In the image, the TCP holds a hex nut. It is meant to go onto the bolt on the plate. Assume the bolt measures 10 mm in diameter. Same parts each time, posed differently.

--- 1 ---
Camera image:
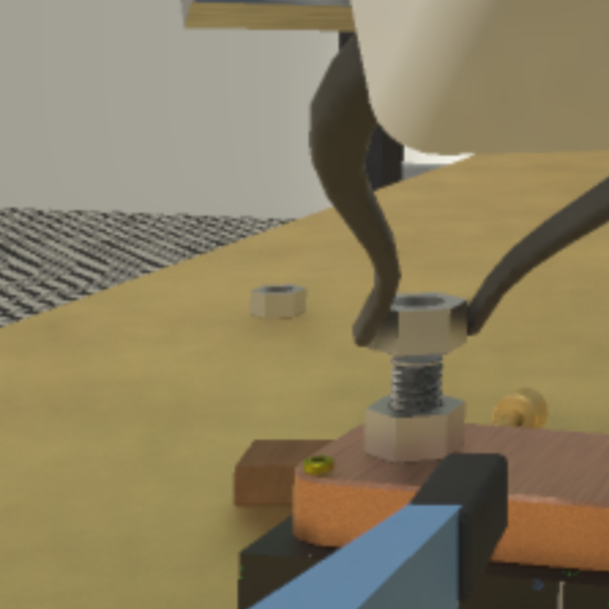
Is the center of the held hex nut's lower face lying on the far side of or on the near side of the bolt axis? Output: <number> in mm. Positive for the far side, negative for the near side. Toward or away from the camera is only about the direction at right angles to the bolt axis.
0.0
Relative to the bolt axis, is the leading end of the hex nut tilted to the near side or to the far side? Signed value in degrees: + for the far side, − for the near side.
0.0
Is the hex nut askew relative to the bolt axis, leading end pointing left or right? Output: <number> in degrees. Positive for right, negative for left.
0.0
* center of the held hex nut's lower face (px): (417, 346)
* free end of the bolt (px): (417, 356)
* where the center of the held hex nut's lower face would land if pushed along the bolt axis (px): (417, 356)

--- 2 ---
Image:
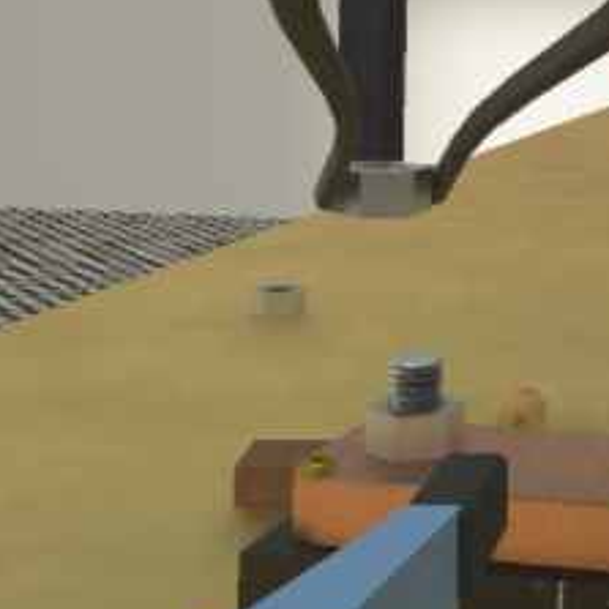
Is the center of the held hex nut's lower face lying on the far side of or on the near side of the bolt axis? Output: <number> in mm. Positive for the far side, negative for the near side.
-2.7
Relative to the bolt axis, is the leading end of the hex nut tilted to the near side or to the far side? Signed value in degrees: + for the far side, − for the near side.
0.0
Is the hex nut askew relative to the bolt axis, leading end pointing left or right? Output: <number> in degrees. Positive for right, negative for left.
0.0
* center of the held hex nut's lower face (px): (381, 212)
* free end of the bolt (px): (417, 356)
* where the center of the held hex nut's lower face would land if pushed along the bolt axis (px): (377, 361)

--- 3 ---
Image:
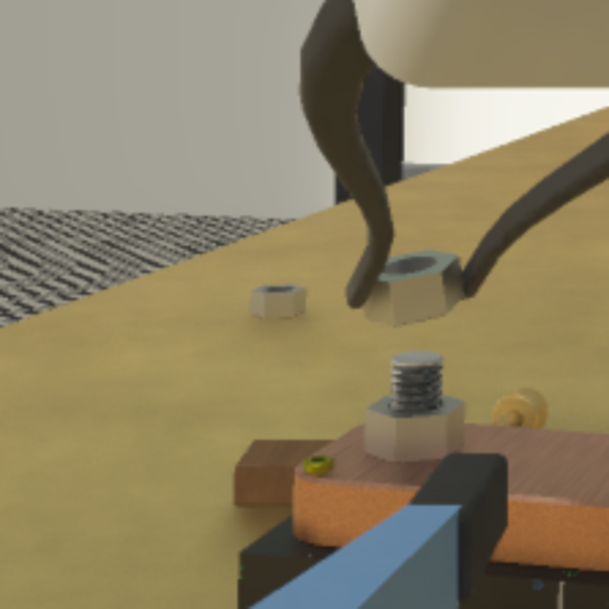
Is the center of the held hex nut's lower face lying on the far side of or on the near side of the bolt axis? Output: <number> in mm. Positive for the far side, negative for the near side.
-2.7
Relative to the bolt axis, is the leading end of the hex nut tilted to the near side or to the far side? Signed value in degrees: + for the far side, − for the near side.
6.4
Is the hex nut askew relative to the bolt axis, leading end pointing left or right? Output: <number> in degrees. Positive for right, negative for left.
9.2
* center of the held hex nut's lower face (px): (415, 308)
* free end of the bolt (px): (417, 356)
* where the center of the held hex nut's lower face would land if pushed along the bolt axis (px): (414, 360)

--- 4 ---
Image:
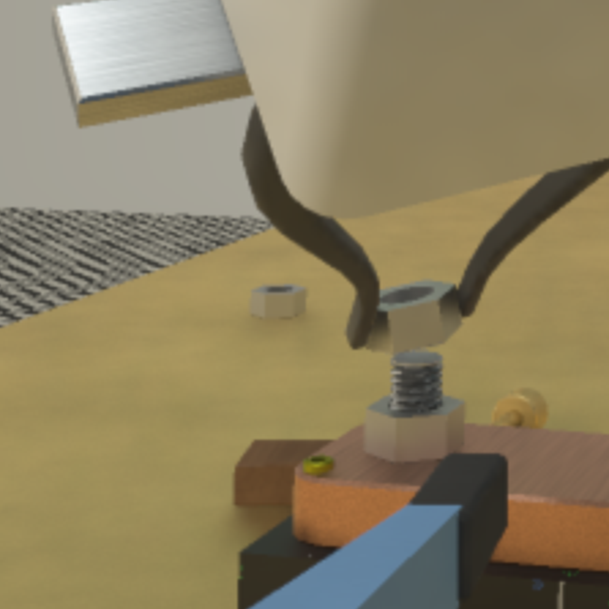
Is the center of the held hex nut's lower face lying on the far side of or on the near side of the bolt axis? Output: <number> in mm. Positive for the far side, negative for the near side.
1.2
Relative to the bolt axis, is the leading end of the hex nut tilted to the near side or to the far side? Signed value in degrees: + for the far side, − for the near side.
4.1
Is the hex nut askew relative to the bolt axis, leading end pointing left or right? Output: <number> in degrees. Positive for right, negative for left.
10.2
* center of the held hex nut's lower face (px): (414, 337)
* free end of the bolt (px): (417, 356)
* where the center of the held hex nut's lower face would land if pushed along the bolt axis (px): (413, 355)

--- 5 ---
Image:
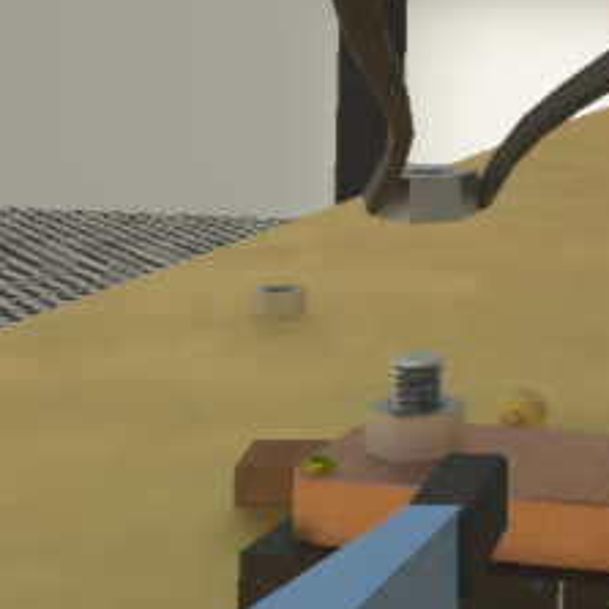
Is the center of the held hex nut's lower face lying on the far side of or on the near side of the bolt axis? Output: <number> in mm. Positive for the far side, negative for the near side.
-0.6
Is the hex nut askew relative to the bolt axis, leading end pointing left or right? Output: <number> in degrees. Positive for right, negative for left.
2.0
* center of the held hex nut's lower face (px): (429, 216)
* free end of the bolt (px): (417, 356)
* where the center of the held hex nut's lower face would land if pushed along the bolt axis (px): (425, 357)

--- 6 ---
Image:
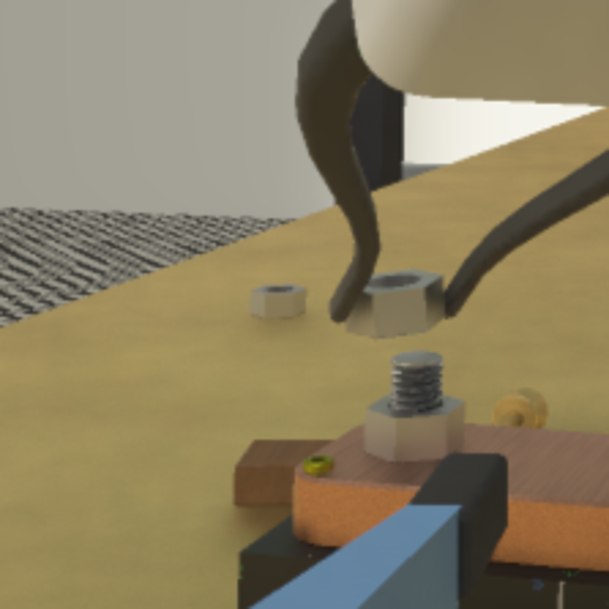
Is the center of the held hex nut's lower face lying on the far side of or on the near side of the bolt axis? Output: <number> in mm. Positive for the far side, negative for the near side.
0.0
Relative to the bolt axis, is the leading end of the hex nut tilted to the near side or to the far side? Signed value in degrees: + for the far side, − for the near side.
2.3
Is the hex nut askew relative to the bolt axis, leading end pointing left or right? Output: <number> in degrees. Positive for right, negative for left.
4.9
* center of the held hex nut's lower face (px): (396, 325)
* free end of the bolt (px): (417, 356)
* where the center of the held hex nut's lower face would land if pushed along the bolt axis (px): (395, 357)

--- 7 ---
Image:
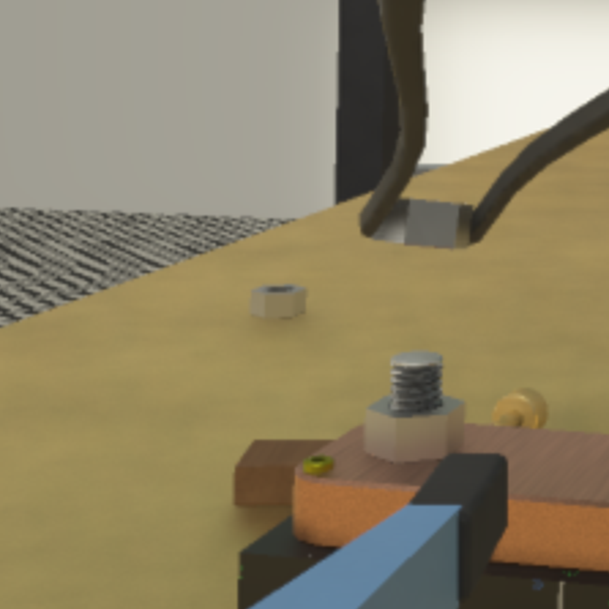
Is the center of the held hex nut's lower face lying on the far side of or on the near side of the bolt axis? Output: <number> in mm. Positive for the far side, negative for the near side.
0.1
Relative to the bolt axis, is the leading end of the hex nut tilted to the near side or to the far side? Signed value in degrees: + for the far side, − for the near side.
-7.5
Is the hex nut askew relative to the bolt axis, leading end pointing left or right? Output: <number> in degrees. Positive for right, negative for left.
-6.1
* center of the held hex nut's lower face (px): (419, 245)
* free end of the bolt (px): (417, 356)
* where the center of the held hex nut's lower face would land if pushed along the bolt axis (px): (417, 356)

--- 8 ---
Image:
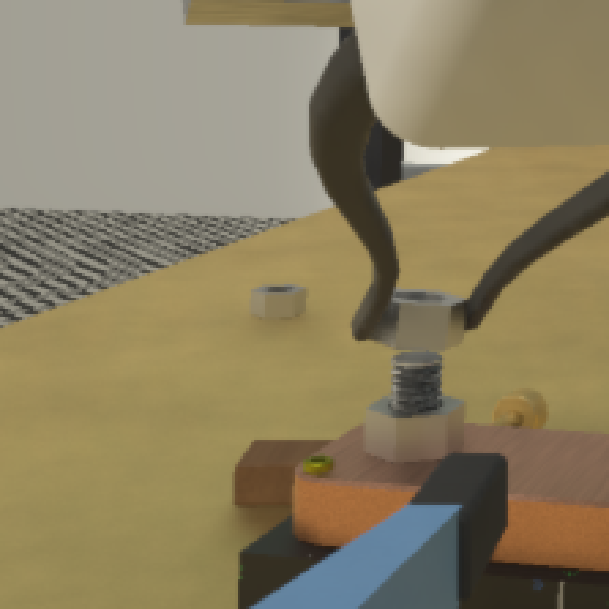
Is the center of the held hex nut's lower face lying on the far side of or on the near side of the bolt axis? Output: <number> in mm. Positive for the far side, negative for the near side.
2.1
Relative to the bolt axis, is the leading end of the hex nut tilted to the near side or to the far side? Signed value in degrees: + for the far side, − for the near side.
-1.8
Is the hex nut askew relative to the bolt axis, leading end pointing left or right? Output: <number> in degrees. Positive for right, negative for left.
-5.5
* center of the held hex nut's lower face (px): (414, 341)
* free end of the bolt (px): (417, 356)
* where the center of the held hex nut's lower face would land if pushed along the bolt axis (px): (413, 354)
